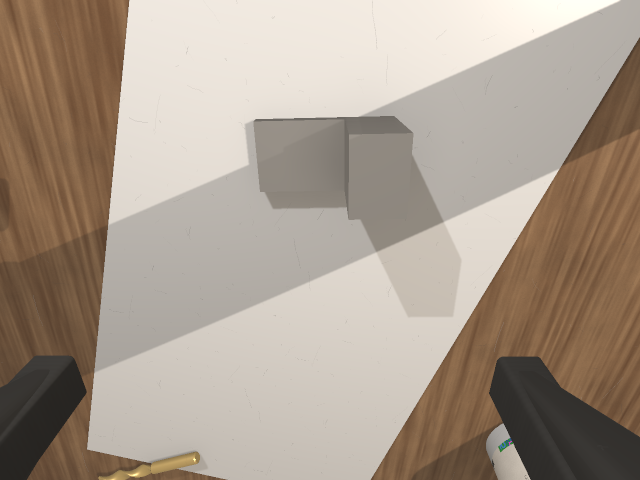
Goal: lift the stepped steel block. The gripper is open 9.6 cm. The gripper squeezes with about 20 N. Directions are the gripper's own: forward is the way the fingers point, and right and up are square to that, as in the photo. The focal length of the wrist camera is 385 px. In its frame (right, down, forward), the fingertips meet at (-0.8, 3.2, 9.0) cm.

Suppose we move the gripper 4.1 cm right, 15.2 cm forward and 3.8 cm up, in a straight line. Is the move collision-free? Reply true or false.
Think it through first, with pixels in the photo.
Path of the gripper's tip: (285, 375) to (384, 113)
Height above the table: 18.1 cm to 2.9 cm
Nothing is in the way.
Answer: true

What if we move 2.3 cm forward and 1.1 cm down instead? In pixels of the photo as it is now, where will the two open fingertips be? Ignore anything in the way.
(135, 345) and (455, 346)

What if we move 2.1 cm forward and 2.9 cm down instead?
(144, 394) and (449, 396)
